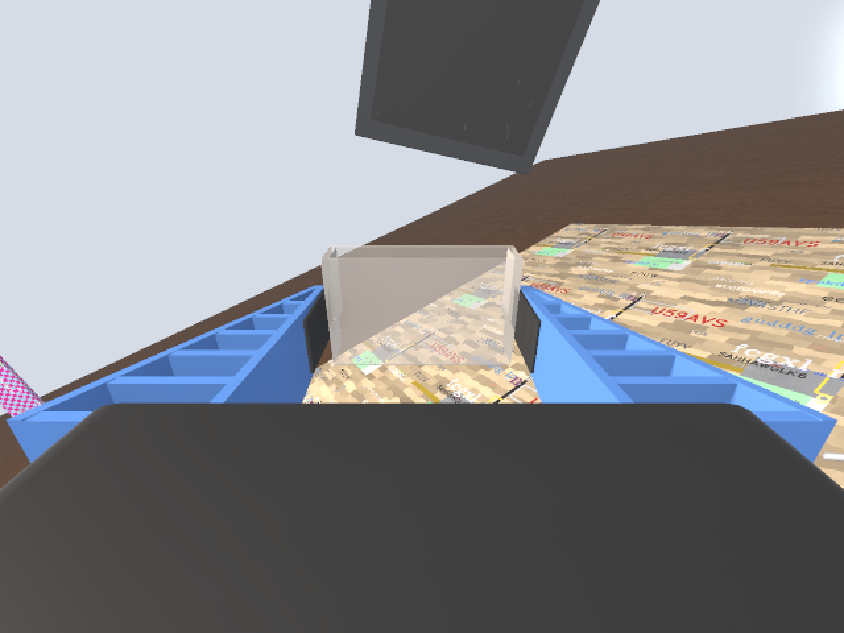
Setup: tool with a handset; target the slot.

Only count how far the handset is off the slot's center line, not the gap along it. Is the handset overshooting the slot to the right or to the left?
right
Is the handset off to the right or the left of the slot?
It's off to the right.
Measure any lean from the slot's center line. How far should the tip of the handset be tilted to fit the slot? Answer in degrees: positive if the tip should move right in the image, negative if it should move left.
+14°
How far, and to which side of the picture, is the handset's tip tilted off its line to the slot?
14° to the left
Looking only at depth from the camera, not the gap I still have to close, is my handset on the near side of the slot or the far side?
It's on the far side.
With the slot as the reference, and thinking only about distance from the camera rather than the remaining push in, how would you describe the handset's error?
Further from the camera than the target
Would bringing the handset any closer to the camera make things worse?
No
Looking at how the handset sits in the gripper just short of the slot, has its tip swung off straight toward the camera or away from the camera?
Its tip has swung 12° away from the camera.
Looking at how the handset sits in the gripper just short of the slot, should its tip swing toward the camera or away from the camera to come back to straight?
Its tip should swing 12° toward the camera.
